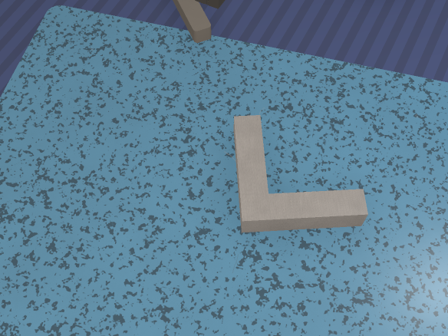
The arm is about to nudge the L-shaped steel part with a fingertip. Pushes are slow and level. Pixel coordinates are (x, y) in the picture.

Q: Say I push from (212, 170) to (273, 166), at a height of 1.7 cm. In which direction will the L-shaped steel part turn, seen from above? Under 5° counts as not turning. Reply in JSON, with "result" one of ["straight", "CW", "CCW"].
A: {"result": "CW"}
